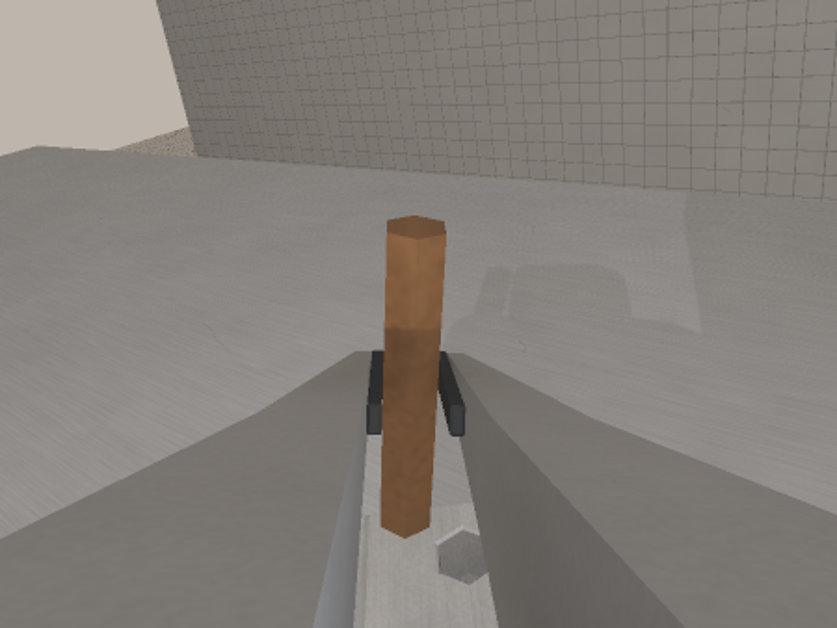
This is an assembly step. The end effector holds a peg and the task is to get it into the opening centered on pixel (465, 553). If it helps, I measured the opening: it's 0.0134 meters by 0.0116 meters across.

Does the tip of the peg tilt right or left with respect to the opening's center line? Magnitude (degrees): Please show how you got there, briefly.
Tip at (404, 515)
50 mm back along its center line: (413, 296)
If it were straight, that would be at (365, 300)
The difference has a component of 48.0 px right
At about 5.64 px/mm, that's 48.0 / 5.64 = 8.5 mm
Its upper end leans asin(8.5 / 50) = 10° that way, so its tip points left
Answer: Left, 10°
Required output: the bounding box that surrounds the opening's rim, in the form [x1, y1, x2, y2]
[437, 528, 494, 580]
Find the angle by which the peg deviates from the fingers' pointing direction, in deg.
72°
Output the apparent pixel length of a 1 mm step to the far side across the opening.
4.1
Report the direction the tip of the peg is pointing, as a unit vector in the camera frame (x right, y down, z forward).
[-0.03, 0.94, 0.34]
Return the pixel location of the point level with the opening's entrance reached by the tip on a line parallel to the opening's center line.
(413, 561)
